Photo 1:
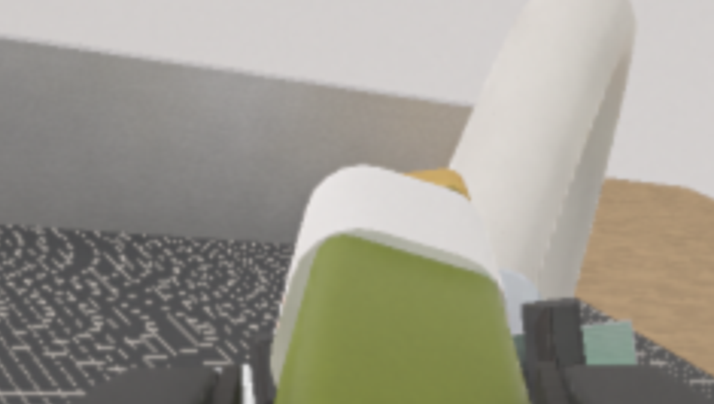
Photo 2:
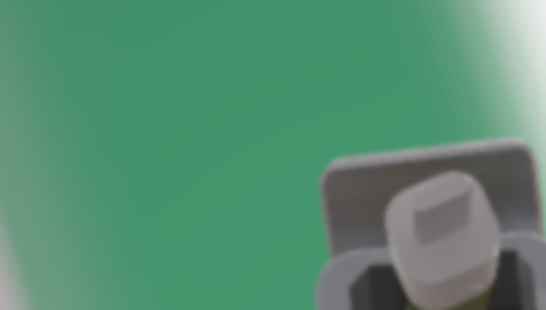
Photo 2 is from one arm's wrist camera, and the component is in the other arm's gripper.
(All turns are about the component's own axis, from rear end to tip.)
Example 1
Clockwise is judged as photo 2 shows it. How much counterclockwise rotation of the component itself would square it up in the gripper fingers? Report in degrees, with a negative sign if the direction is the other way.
-17
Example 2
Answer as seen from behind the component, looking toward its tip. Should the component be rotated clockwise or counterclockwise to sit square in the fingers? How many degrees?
17 degrees counterclockwise
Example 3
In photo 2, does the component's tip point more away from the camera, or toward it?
Toward
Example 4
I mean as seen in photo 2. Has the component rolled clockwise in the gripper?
No
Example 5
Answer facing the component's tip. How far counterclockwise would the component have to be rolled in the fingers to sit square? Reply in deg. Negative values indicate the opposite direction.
-17
